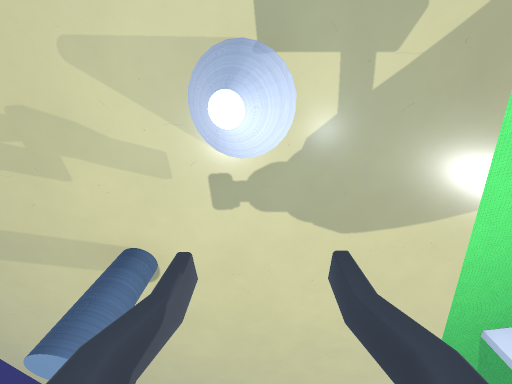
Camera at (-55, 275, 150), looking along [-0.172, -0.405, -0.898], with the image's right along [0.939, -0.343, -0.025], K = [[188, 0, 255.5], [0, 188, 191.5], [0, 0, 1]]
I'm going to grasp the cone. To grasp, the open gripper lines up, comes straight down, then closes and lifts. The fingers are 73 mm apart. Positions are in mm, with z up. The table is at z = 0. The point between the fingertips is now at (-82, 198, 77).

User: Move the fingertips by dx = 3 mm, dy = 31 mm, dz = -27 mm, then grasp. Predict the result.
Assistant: The fingers miss it, and close on air.

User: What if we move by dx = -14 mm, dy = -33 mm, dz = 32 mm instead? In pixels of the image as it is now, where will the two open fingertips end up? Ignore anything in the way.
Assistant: (181, 374) and (336, 377)
